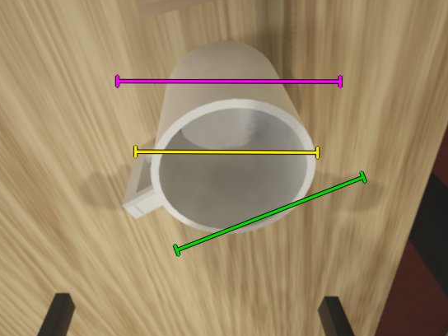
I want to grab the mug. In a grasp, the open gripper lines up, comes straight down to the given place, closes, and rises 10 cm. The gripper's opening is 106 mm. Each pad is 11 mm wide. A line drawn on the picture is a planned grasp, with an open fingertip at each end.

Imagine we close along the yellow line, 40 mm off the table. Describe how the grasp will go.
It's held firmly, and lifts cleanly.
